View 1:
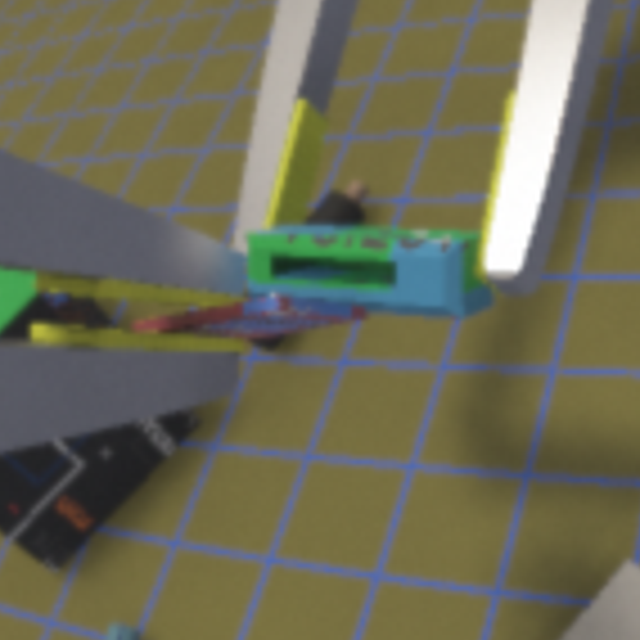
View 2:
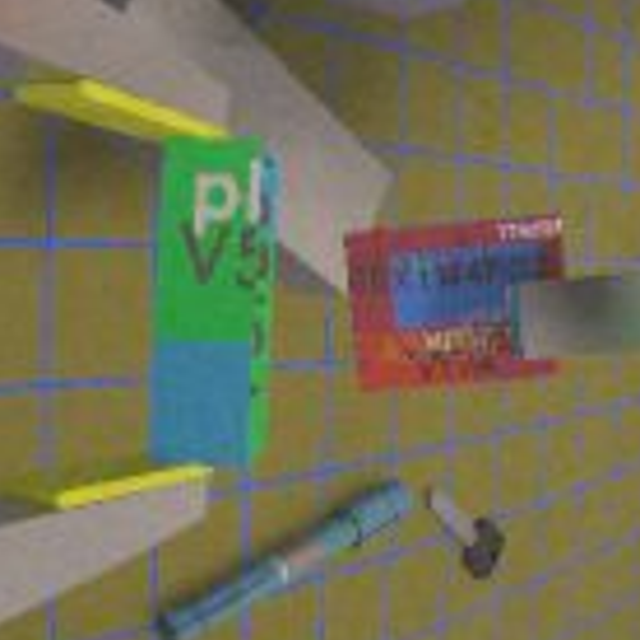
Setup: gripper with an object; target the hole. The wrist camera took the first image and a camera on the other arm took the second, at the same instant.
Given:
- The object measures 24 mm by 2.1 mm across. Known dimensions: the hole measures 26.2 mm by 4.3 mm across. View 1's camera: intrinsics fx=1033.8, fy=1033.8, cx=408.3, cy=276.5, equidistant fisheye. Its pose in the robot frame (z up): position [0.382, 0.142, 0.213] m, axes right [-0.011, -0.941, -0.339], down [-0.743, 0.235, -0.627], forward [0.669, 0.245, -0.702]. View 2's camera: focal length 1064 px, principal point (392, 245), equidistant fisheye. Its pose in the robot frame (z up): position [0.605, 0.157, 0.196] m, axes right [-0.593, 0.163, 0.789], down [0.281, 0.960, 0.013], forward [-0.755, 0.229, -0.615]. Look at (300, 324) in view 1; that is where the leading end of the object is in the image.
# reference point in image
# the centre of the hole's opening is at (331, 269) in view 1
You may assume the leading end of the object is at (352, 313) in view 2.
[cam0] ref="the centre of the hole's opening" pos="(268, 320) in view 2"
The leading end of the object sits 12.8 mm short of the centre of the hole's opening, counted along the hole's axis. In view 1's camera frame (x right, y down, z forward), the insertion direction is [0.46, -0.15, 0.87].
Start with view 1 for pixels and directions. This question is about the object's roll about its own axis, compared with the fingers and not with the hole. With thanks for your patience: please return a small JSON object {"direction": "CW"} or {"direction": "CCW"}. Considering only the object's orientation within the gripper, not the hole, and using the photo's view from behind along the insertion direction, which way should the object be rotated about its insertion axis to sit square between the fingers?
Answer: {"direction": "CW"}
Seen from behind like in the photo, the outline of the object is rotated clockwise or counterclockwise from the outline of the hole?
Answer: counterclockwise
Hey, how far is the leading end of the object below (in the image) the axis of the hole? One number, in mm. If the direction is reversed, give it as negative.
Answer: 7.4
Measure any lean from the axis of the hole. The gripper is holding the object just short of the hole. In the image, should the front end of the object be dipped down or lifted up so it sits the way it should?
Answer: up
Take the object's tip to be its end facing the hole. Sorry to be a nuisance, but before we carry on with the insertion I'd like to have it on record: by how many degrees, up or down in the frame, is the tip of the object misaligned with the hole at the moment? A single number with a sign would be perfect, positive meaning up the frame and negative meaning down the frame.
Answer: -10.4°
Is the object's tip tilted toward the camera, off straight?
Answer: No.
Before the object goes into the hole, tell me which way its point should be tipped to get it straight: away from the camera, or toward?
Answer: Toward
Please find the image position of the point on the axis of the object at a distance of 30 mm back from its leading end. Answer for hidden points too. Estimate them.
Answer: (210, 316)
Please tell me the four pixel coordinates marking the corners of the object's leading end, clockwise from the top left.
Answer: (237, 329), (365, 306), (367, 319), (238, 341)
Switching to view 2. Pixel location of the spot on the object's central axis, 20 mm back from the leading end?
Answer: (485, 301)
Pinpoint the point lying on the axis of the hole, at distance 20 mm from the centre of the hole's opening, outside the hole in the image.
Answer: (407, 327)
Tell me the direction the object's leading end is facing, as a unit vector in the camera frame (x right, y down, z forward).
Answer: [-0.99, 0.09, 0.06]
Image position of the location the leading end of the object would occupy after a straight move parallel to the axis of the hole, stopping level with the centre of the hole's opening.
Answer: (266, 309)
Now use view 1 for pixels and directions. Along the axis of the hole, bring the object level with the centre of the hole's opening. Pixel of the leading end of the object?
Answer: (340, 310)
